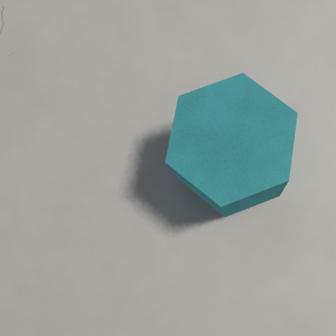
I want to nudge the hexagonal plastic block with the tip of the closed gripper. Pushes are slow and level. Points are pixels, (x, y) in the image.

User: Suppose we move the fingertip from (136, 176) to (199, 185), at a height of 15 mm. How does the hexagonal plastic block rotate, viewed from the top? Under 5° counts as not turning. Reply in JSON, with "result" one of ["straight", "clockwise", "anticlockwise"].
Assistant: {"result": "anticlockwise"}
